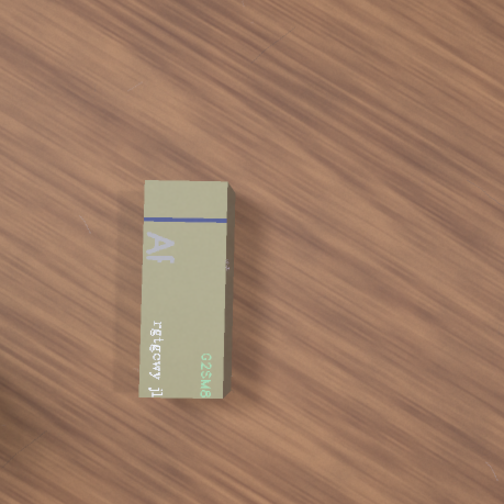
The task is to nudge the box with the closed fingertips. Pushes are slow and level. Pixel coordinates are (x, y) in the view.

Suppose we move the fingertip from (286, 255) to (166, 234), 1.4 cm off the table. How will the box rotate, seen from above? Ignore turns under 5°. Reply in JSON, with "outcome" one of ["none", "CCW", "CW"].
{"outcome": "CCW"}
